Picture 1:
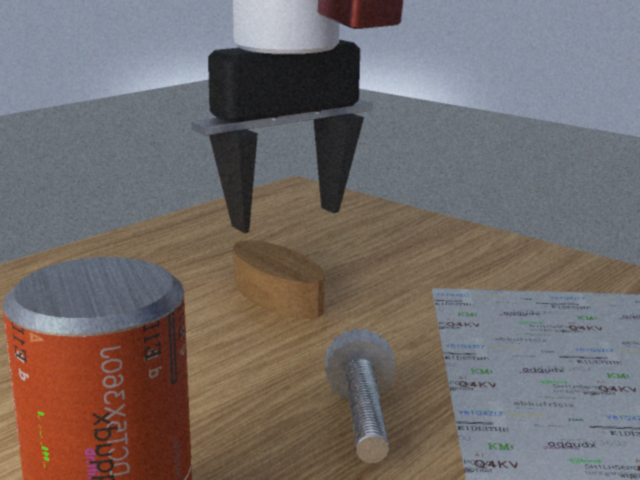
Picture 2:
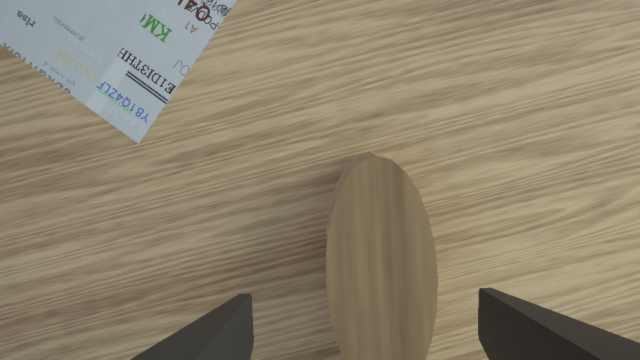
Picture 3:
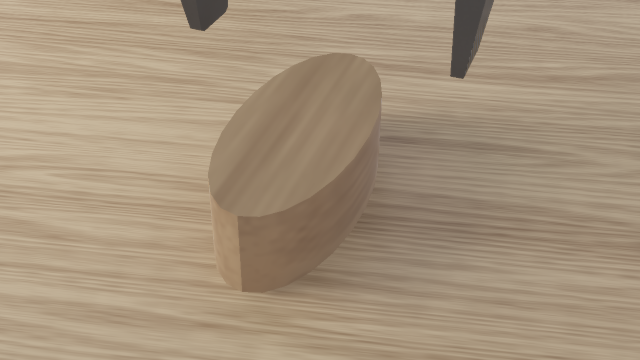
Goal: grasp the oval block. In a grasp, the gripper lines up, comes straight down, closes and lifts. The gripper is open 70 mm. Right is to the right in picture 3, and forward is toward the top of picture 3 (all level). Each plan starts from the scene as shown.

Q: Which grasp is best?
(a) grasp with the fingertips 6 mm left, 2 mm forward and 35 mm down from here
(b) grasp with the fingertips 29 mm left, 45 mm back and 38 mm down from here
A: (a)
